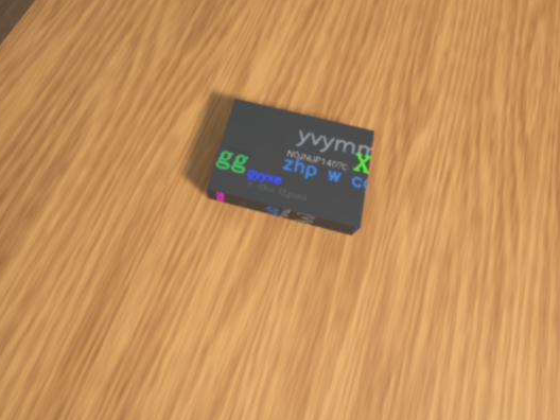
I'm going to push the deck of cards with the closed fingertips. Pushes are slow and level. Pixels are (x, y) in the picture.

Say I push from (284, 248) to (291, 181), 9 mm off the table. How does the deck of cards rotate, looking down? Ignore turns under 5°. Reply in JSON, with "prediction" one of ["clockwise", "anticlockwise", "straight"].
{"prediction": "straight"}

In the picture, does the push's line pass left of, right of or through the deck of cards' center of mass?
Through it
